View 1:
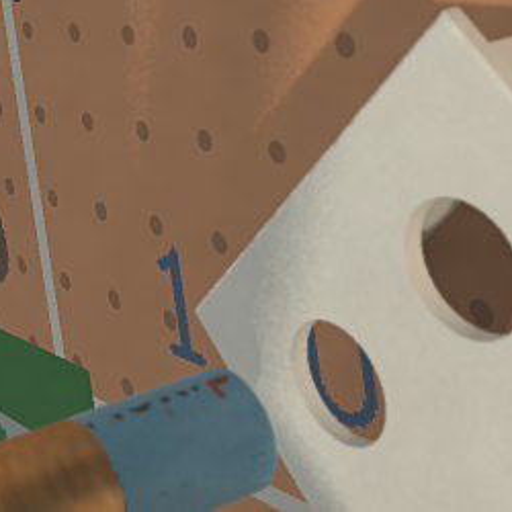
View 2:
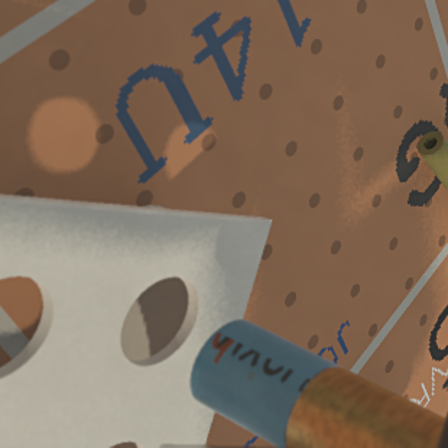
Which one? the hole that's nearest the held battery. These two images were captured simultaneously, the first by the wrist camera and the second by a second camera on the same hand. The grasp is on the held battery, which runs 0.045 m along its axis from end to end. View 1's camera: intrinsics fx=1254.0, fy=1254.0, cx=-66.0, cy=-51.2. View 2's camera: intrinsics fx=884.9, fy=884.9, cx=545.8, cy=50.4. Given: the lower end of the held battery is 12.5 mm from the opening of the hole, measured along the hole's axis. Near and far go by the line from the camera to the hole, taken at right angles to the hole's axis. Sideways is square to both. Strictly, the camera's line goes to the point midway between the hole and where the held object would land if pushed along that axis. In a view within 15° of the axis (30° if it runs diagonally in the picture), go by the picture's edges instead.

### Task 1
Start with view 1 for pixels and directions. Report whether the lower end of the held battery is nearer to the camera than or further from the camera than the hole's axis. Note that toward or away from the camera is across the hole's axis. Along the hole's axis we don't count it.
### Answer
Nearer
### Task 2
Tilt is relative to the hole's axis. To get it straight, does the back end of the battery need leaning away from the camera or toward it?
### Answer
Away from the camera
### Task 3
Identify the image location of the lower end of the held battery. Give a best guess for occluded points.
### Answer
(237, 427)
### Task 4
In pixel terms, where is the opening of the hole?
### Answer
(336, 383)
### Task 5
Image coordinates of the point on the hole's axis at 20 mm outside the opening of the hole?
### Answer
(161, 456)
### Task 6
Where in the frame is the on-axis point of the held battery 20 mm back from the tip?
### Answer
(42, 501)
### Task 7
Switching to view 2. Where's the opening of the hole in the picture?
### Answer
(161, 321)
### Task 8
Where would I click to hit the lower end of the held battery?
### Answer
(223, 360)
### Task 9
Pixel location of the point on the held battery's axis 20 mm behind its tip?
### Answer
(347, 426)
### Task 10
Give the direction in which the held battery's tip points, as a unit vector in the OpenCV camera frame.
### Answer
[-0.86, -0.21, 0.46]
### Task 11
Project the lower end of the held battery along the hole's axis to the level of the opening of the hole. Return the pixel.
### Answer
(157, 327)
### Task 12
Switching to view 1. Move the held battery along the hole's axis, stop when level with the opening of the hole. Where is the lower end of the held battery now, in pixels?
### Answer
(343, 382)
